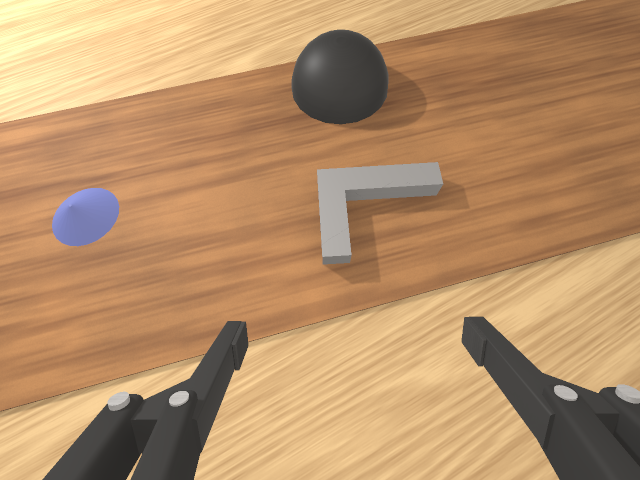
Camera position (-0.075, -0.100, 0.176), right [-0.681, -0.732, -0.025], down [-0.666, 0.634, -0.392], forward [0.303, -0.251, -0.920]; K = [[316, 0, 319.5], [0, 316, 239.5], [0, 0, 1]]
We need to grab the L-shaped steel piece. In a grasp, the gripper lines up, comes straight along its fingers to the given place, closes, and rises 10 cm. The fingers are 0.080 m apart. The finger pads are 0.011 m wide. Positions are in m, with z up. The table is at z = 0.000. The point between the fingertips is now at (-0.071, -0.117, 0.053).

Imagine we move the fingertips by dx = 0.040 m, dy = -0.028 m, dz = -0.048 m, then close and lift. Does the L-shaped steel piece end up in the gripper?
Yes.

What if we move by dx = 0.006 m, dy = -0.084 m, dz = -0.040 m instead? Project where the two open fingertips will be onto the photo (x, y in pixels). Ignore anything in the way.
(375, 227) and (518, 224)

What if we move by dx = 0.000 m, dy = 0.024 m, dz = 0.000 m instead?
(193, 381) and (419, 378)

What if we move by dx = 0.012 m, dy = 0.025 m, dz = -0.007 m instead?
(180, 358) and (388, 354)

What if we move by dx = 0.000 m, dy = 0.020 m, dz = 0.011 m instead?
(192, 371) and (438, 367)
